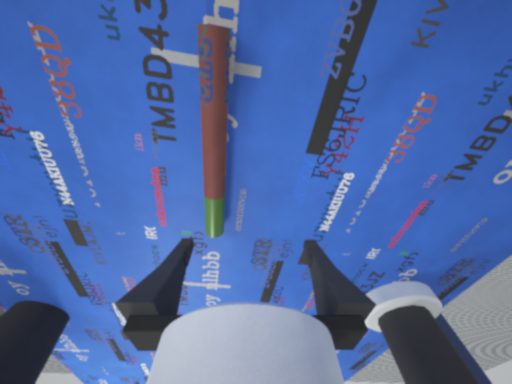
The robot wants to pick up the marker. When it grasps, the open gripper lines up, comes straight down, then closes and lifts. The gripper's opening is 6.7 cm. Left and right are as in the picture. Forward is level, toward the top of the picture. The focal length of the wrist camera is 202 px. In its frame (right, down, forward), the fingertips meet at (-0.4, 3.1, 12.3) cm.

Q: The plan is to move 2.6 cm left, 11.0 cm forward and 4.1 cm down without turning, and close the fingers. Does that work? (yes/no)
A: no

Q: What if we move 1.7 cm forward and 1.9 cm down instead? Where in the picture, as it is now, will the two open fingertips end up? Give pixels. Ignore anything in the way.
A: (196, 200) and (301, 202)

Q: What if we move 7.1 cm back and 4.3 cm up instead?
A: (197, 371) and (302, 371)
